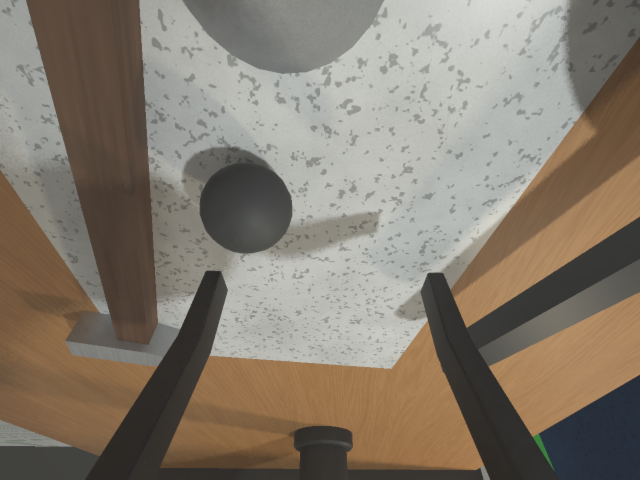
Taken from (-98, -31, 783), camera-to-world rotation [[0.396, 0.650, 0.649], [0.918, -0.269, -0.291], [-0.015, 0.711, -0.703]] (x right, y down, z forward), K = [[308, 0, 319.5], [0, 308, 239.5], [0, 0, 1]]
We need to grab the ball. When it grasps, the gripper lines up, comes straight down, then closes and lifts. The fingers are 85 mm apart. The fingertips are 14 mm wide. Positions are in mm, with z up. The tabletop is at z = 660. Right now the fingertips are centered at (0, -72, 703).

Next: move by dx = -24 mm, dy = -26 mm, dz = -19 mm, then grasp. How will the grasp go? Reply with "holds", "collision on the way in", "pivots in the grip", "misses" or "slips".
holds

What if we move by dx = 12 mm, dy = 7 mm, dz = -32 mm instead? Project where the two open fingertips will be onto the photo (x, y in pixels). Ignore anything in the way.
(264, 241) and (428, 243)

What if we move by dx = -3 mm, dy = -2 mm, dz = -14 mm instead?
(224, 252) and (411, 254)

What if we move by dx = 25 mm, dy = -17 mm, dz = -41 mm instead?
(242, 256) and (387, 257)

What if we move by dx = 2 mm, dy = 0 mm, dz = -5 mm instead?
(229, 273) and (421, 275)

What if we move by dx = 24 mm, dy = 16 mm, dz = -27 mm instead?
(288, 258) and (451, 259)

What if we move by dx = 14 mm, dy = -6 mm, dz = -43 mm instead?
(247, 236) and (400, 237)

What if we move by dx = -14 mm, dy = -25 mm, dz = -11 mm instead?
(166, 257) and (356, 259)
